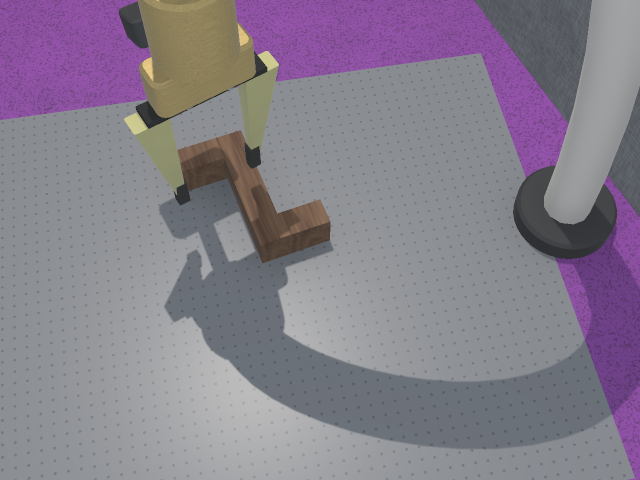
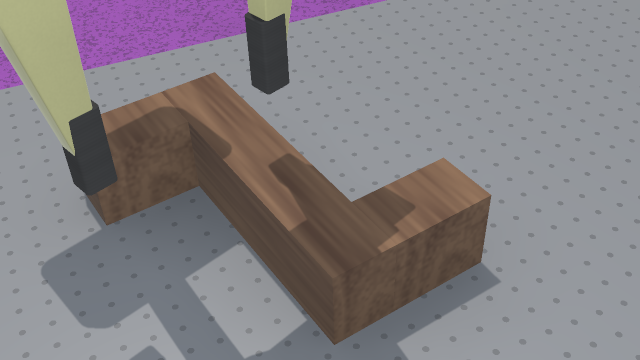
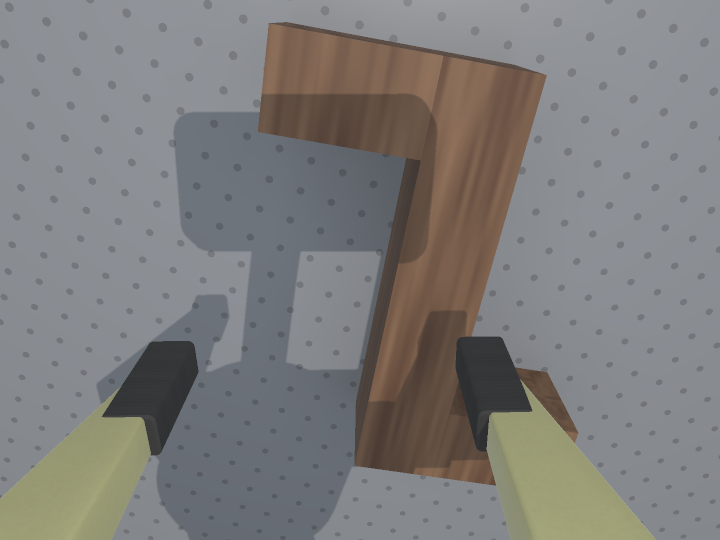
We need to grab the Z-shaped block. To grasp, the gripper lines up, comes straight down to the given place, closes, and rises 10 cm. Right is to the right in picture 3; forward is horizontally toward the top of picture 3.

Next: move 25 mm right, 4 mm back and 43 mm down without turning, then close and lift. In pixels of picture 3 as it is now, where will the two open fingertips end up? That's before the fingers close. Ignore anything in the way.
[318, 293] and [516, 290]

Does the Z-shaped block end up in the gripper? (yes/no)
yes
